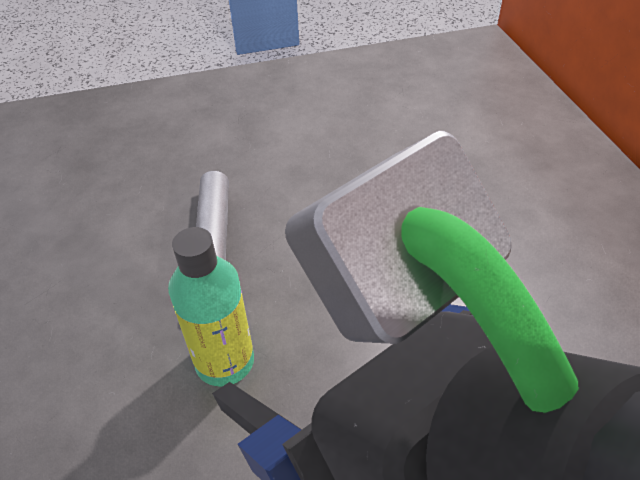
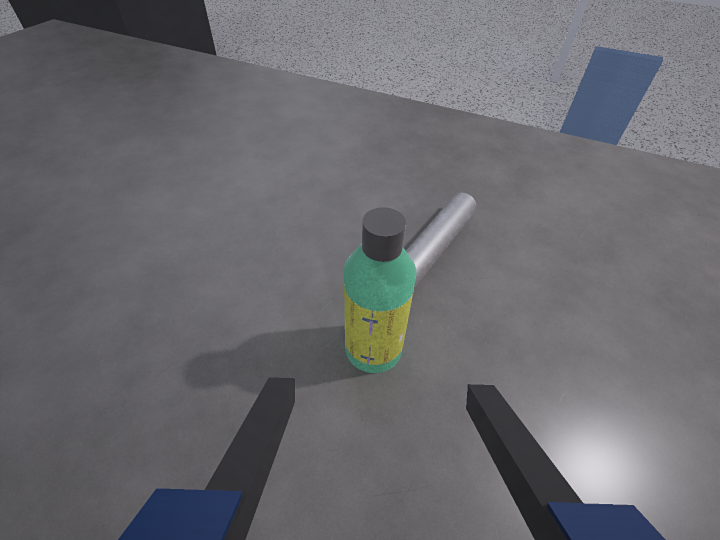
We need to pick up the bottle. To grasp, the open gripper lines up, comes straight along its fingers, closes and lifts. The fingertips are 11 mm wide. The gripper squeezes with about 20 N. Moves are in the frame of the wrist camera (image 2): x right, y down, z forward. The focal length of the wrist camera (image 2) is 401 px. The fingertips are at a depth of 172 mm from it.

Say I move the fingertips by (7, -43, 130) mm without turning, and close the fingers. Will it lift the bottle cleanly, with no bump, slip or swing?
Yes

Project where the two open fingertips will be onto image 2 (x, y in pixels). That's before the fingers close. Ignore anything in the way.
(332, 280) and (429, 283)
